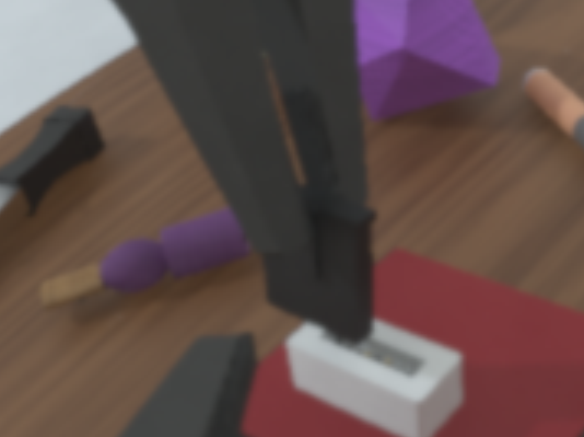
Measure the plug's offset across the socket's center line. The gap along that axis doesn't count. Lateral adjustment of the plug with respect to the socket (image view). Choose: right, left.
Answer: Right
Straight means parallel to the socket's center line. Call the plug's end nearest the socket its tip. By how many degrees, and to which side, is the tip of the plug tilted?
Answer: 4° to the left
